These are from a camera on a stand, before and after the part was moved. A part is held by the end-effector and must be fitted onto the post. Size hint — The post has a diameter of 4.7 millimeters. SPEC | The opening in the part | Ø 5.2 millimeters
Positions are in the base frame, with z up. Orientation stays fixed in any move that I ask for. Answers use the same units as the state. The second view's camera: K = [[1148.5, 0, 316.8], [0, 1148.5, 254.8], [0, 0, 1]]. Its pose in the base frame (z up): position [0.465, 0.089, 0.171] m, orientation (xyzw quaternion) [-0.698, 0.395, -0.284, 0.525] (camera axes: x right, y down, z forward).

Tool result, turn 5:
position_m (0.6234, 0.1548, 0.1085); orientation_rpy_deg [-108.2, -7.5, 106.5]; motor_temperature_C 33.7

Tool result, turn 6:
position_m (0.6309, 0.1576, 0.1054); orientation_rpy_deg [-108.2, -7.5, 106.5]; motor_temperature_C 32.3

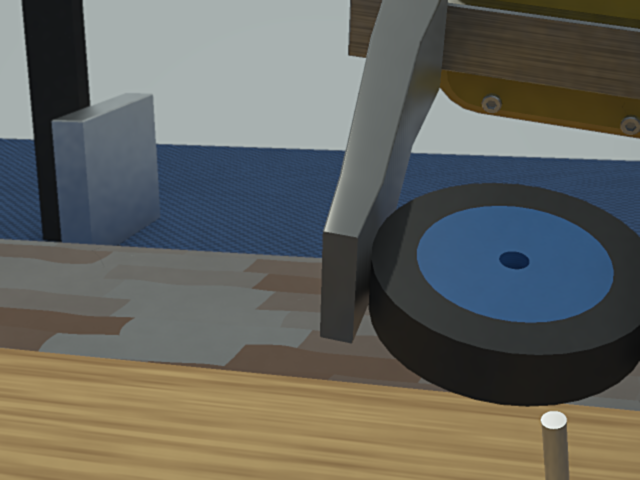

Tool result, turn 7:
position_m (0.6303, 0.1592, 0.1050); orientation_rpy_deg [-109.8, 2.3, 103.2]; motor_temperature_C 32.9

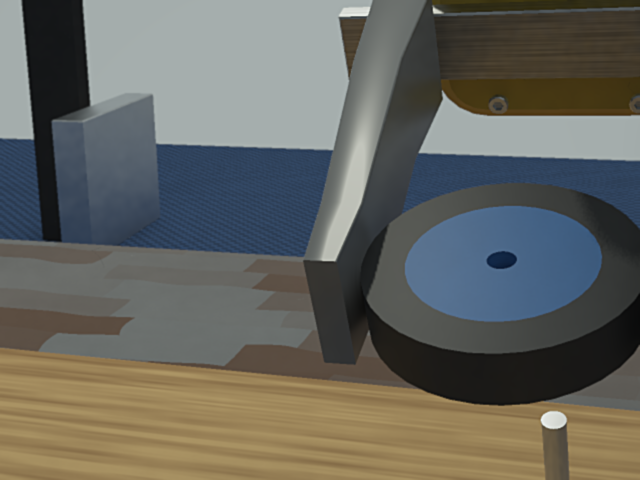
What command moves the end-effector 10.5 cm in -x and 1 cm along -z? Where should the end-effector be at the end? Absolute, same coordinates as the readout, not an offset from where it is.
(0.5253, 0.1592, 0.0950)
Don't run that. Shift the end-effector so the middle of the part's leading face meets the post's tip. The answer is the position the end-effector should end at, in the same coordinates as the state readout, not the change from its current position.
(0.6402, 0.1530, 0.0817)
